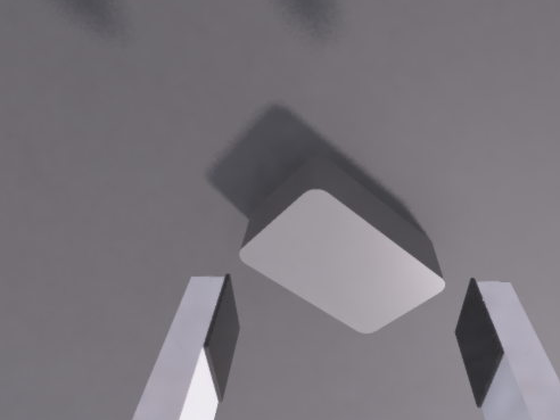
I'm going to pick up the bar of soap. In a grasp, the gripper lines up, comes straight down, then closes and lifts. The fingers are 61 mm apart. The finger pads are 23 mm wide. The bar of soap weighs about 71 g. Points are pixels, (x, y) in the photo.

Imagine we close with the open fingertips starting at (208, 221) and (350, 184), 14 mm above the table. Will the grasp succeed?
No.
